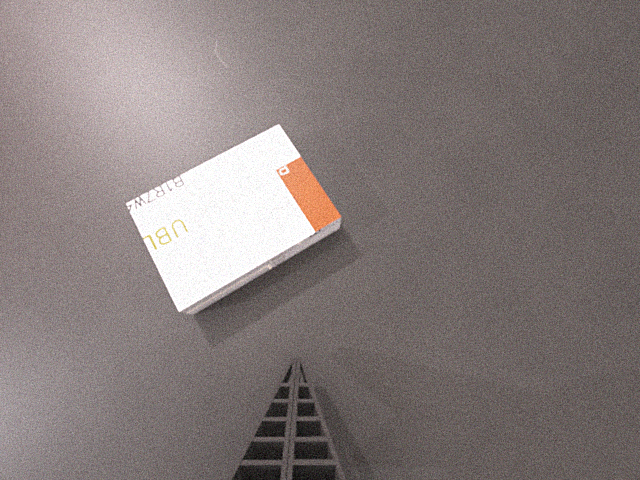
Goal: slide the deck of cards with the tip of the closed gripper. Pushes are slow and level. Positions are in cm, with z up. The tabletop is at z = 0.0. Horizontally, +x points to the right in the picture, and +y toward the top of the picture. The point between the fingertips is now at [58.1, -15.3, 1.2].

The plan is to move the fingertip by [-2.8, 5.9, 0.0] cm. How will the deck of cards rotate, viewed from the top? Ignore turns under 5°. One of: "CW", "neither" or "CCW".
neither

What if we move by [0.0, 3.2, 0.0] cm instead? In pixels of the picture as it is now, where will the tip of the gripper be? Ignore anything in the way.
[298, 287]

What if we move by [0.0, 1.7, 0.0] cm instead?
[297, 321]
